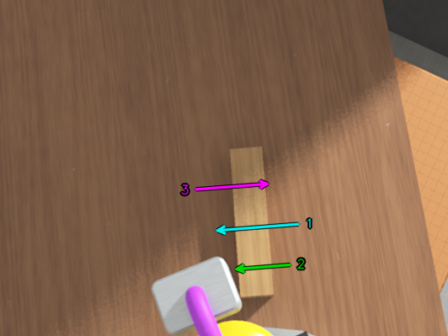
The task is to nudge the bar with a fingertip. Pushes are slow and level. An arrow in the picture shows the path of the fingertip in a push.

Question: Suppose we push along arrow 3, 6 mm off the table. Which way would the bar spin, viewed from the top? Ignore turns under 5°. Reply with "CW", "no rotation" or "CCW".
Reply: CW
